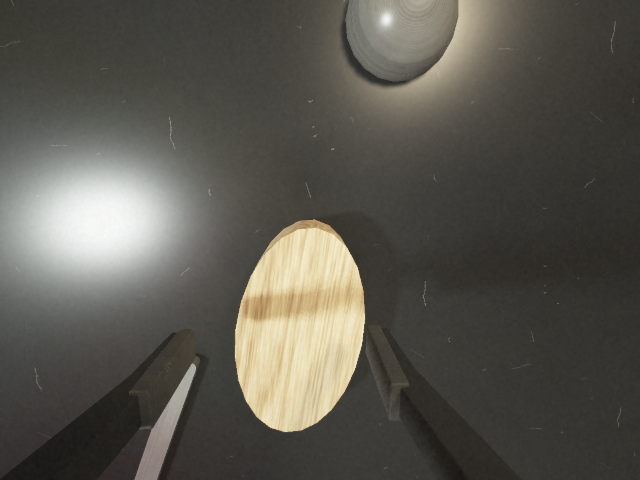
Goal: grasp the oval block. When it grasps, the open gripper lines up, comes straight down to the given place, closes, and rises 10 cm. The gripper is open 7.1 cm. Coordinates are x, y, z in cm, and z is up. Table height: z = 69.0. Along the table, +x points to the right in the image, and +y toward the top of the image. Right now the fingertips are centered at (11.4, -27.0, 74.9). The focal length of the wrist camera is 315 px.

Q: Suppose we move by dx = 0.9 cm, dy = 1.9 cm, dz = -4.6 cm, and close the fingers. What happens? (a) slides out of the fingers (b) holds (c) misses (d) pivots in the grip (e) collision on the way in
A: b

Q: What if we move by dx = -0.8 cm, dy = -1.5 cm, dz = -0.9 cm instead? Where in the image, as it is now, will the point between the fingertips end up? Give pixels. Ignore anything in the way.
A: (266, 362)

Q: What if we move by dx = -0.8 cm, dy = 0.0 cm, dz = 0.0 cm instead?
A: (261, 341)

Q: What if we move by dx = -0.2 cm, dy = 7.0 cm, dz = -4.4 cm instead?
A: (279, 171)

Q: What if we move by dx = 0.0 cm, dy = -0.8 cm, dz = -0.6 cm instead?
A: (283, 350)

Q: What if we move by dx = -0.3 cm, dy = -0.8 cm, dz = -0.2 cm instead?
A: (276, 355)

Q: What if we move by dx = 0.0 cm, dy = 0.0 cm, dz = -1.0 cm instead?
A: (283, 329)

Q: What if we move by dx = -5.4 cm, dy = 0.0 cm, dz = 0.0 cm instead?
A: (148, 344)

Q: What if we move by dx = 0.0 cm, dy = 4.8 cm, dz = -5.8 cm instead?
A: (286, 211)
